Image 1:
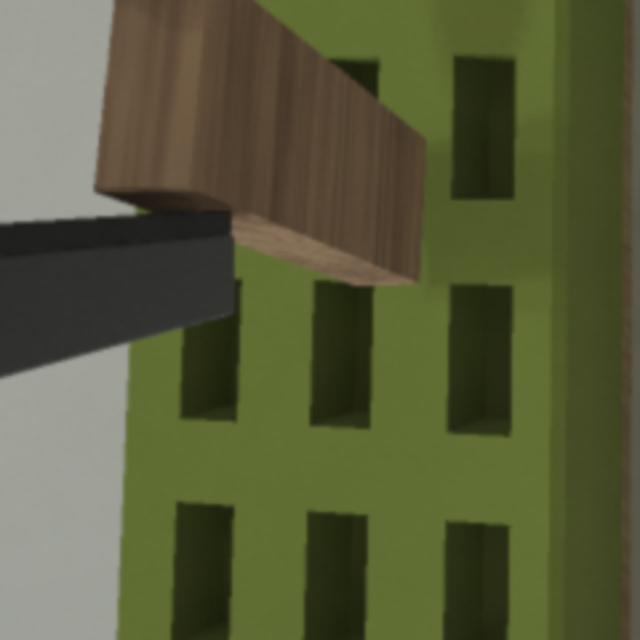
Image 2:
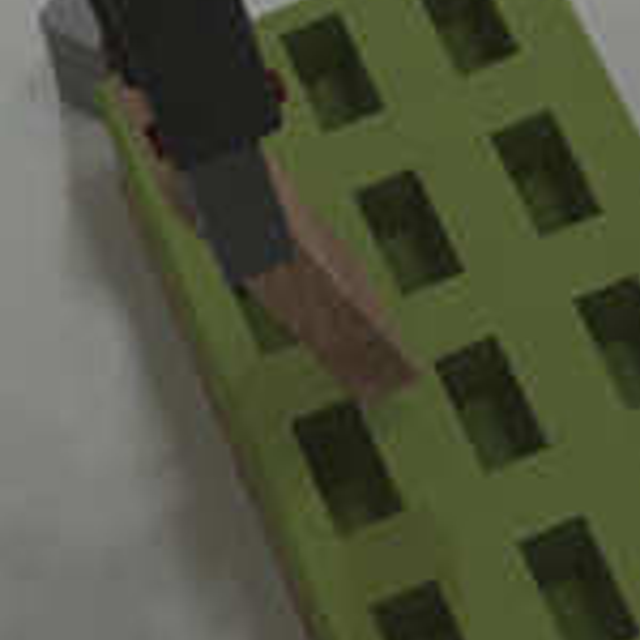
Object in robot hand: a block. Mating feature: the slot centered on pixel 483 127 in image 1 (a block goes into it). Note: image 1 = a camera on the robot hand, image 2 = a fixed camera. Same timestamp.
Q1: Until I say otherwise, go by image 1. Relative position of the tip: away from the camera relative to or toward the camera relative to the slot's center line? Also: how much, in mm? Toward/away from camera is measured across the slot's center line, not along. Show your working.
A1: Image 1: tip at [392, 211], slot at [483, 127]
Image 2: tip at [364, 335], slot at [346, 465]
Let g be the gap along the axis, d the offset away from image 1's camera, and s the offset downward in image 1
s ≈ 12.3 mm
In image 1 it looks 12.8 mm out along the axis: 0.4 g + 0.92 d - 0.06 s = 12.8
In image 2 it looks 17.0 mm out along the axis: 0.56 g + 0.07 d + 0.83 s = 17.0
Solving: g = 10.9 mm, d = 10.0 mm
Answer: away, 10.0 mm

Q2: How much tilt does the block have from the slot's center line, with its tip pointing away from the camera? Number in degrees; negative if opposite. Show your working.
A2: Tip at [392, 211]
50 mm back along its center line: [280, 148]
If it were straight, that would be at [195, 228]
The difference has a component of 75.6 px toward the camera
At about 7.58 px/mm, that's 75.6 / 7.58 = 10.0 mm
Its tail end leans asin(10.0 / 50) = 12° that way, so its tip points away from the camera
Answer: 12

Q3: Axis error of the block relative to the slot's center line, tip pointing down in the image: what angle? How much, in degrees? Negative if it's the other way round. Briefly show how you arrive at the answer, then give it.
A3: Tip at [392, 211]
50 mm back along its center line: [280, 148]
If it were straight, that would be at [195, 228]
The difference has a component of 77.4 px up in the image
At about 8.66 px/mm, that's 77.4 / 8.66 = 8.9 mm
Its tail end leans asin(8.9 / 50) = 10° that way, so its tip points down in the image
Answer: 10
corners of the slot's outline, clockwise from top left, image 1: [453, 55], [516, 54], [514, 200], [450, 199]
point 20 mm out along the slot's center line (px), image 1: [427, 124]
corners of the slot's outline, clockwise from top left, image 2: [288, 422], [353, 394], [405, 509], [339, 538]
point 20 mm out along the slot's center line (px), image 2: [319, 392]
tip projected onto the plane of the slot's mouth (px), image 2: [377, 375]
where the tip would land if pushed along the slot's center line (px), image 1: [424, 208]

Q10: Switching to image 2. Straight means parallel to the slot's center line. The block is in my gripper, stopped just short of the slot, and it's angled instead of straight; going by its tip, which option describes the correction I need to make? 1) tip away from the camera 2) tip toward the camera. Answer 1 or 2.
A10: 2
